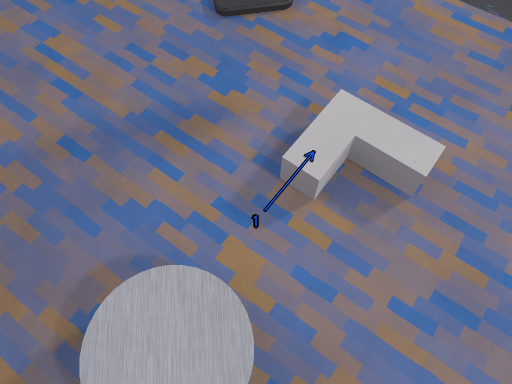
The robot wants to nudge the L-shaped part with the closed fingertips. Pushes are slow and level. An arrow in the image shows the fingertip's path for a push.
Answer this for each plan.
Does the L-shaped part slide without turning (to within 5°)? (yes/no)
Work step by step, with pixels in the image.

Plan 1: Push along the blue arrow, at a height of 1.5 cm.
Center of mass: [355, 147]
Path: [264, 210] to [313, 152]
Looking along the push, its line passes 2.0 cm left of the center of mass.
Pushing on the left turns it clockwise.
Answer: no
